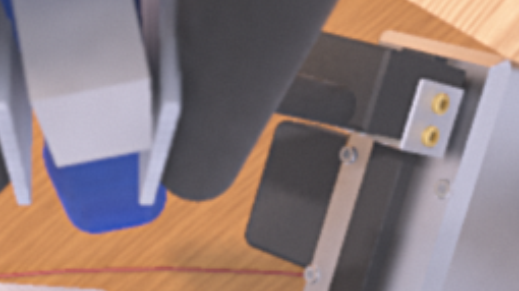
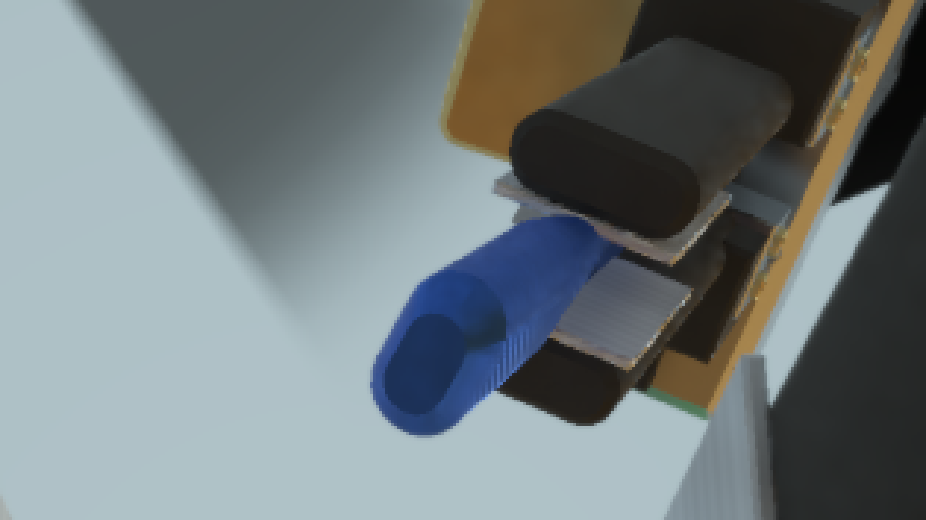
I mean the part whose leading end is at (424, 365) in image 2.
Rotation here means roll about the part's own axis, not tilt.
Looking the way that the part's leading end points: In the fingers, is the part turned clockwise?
No
